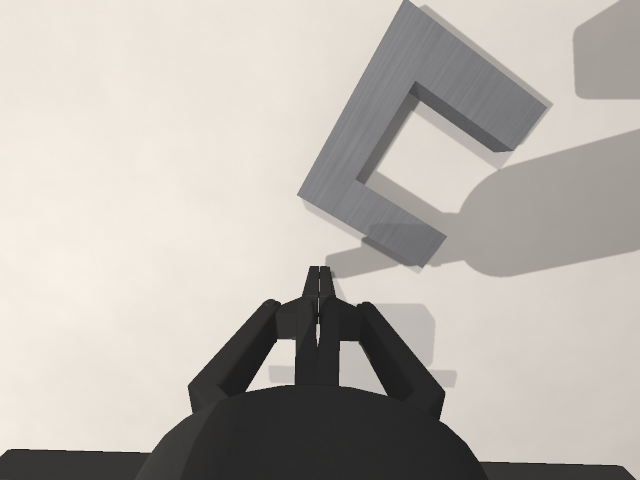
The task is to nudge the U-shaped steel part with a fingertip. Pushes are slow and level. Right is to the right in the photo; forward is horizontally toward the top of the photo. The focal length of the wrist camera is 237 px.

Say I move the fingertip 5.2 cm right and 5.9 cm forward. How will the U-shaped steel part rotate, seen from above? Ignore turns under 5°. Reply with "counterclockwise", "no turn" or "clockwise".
counterclockwise

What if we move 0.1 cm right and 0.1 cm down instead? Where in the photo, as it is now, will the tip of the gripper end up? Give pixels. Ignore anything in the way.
(321, 277)

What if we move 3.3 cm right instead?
(372, 278)
